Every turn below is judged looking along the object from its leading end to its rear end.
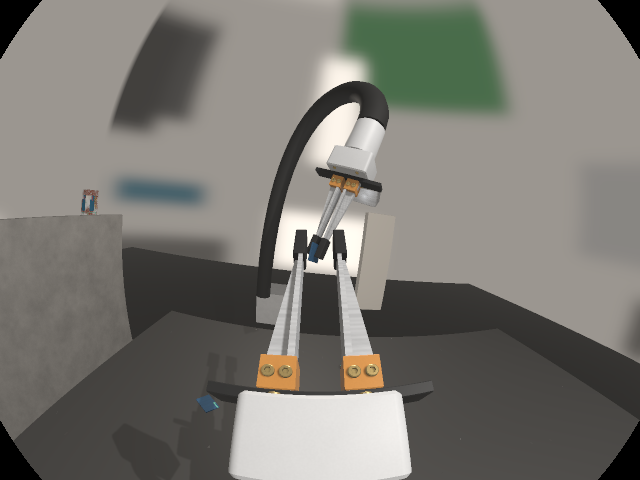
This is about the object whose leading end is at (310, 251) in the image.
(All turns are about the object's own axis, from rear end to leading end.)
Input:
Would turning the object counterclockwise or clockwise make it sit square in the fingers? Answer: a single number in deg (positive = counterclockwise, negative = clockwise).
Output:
-10
